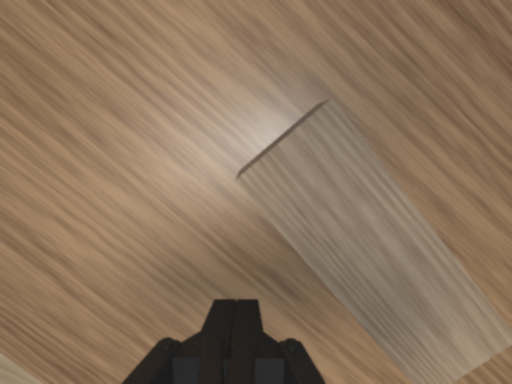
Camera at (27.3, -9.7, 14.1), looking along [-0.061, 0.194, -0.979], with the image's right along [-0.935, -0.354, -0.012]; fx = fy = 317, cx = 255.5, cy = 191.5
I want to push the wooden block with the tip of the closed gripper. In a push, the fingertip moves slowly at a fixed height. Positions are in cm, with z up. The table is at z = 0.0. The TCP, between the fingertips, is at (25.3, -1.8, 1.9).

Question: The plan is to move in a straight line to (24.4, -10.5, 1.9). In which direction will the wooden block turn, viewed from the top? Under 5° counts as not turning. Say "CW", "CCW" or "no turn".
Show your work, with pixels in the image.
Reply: The push goes from (236, 317) to (337, 133).
In the image, it goes mostly up.
The center of mass is at (371, 250). Projected to the push's height, it's at (376, 255).
The push's line passes left of the center of mass.
Pushing up, left of the center of mass, turns it clockwise.
Answer: CW
